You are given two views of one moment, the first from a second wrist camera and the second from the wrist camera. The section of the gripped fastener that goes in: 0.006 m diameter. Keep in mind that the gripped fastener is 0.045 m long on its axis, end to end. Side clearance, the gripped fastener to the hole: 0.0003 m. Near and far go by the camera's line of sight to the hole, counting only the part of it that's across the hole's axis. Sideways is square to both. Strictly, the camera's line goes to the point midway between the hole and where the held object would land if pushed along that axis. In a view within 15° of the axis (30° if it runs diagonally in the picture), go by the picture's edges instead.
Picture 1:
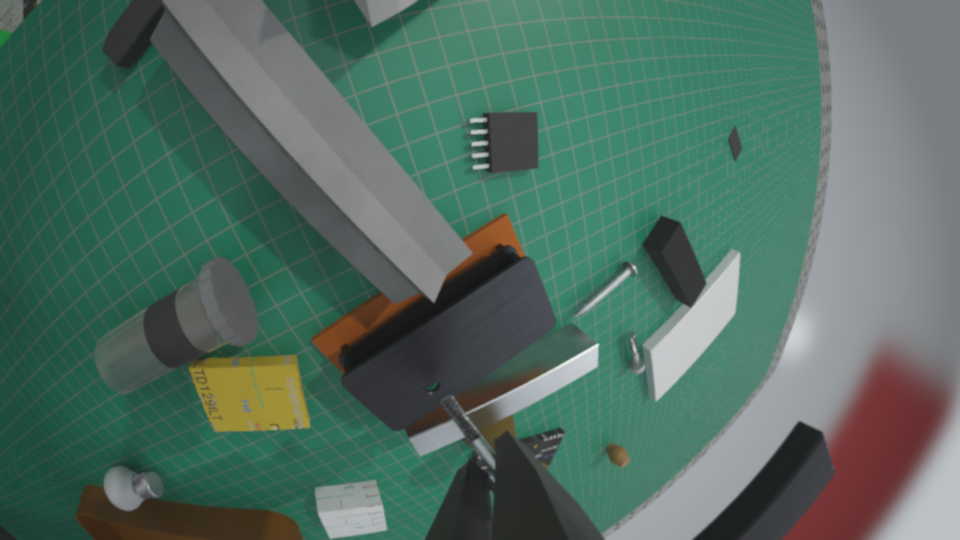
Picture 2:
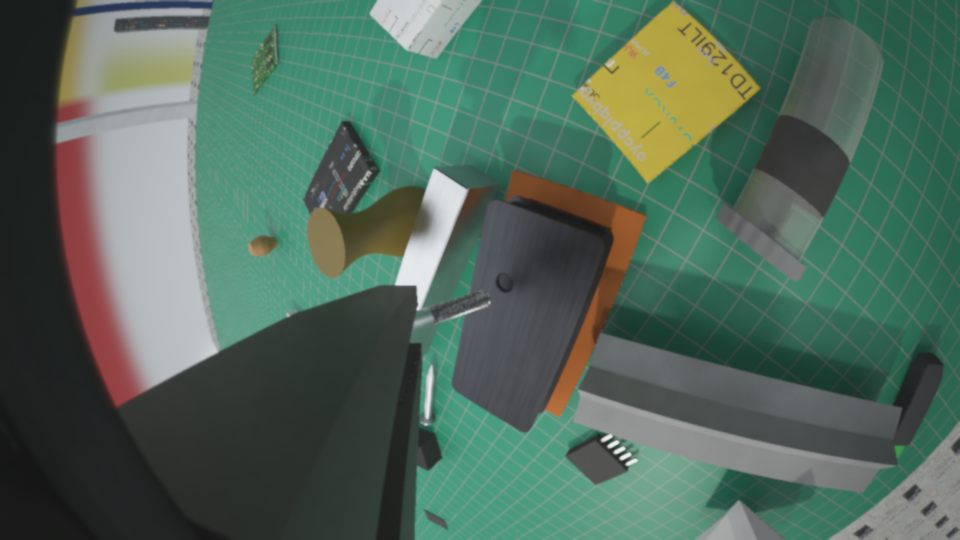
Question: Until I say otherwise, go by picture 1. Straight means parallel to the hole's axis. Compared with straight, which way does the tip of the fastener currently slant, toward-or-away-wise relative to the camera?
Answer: Toward the camera

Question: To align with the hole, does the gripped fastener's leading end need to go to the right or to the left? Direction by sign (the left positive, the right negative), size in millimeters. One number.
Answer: 3.4
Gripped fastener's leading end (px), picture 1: (446, 399)
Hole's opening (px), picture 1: (431, 387)
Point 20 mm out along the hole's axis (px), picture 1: (447, 418)
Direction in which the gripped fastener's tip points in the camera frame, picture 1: [-0.56, -0.53, 0.63]
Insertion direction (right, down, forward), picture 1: [-0.41, -0.37, 0.83]
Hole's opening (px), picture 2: (504, 283)
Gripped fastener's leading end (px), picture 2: (485, 298)
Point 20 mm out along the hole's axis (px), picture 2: (473, 301)
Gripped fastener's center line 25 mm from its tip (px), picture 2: (423, 318)
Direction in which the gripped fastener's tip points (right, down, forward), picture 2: [0.77, -0.21, 0.60]
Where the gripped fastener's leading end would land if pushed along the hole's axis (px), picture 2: (499, 289)
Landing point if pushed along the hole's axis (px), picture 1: (439, 385)
